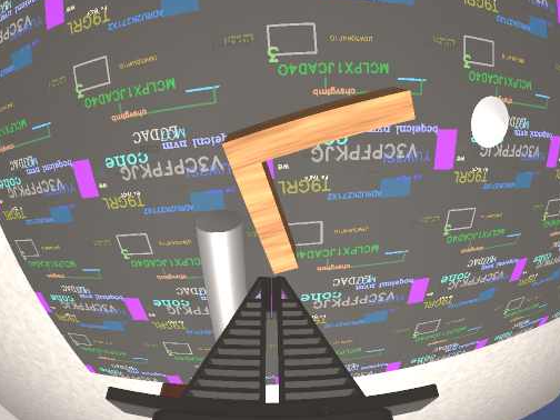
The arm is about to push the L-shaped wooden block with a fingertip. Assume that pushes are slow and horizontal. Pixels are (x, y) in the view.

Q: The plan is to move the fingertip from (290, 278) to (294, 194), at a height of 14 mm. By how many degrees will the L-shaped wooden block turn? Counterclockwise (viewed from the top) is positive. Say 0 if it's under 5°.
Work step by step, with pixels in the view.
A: In the view, it goes mostly up.
The center of mass is at (296, 163).
The push's line passes through the center of mass.
Pushing up, through the center of mass, slides it with almost no turn.
Answer: 0
